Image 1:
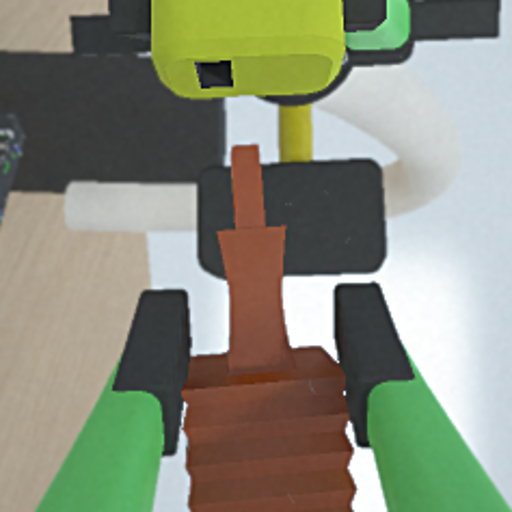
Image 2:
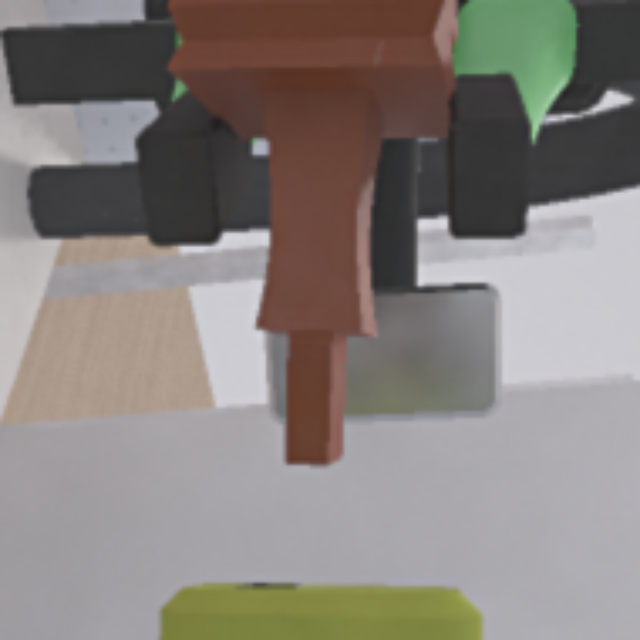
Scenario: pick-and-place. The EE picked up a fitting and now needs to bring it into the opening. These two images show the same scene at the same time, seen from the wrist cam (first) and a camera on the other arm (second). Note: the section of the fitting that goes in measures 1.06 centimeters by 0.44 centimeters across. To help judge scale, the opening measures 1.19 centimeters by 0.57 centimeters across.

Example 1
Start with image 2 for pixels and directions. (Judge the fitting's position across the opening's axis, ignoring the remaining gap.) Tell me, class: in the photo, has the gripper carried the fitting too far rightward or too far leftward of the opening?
It has carried it too far rightward.
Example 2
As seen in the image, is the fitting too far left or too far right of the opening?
Too far right
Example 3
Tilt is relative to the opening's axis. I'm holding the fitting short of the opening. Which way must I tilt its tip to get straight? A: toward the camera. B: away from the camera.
A
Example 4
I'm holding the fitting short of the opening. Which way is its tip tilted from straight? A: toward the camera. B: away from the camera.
B
